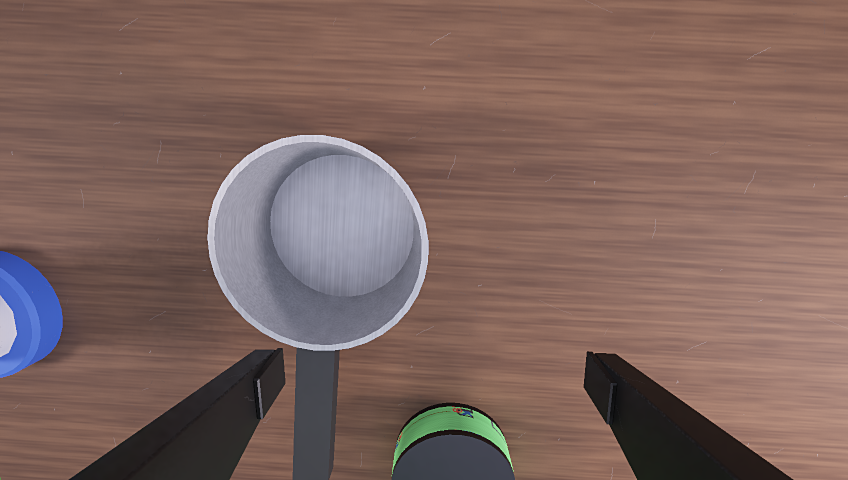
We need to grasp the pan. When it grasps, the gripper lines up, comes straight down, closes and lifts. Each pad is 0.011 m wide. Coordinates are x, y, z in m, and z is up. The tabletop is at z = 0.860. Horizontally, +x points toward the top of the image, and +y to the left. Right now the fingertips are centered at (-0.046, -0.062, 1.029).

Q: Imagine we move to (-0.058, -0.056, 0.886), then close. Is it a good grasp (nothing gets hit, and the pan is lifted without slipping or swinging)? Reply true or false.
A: false

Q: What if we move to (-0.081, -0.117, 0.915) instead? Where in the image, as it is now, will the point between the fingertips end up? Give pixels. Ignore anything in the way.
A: (531, 318)

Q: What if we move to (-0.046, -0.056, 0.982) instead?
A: (417, 303)
